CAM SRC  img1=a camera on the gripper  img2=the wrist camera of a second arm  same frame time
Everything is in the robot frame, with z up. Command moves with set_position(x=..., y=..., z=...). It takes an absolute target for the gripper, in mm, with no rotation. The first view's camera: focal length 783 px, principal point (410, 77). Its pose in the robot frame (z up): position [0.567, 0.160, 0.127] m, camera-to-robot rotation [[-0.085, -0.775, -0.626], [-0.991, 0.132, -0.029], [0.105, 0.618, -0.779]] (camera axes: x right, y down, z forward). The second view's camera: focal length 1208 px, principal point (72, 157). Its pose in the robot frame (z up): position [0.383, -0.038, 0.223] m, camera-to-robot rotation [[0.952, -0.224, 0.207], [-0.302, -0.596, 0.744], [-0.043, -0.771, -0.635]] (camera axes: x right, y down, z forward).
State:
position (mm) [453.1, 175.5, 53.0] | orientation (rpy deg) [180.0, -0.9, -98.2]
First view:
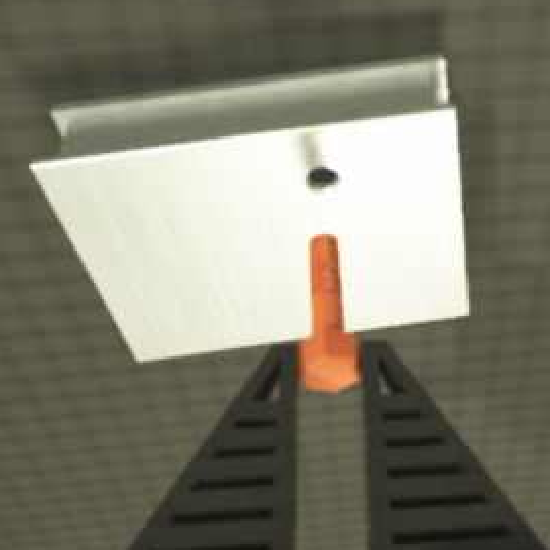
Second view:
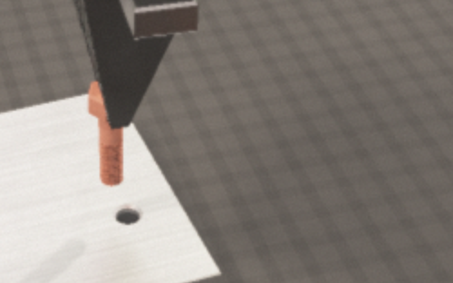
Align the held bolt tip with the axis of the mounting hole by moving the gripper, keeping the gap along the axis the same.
set_position(x=456.8, y=174.8, z=53.0)
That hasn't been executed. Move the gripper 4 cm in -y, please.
set_position(x=453.1, y=135.5, z=53.0)
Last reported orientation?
[180.0, -0.9, -98.2]
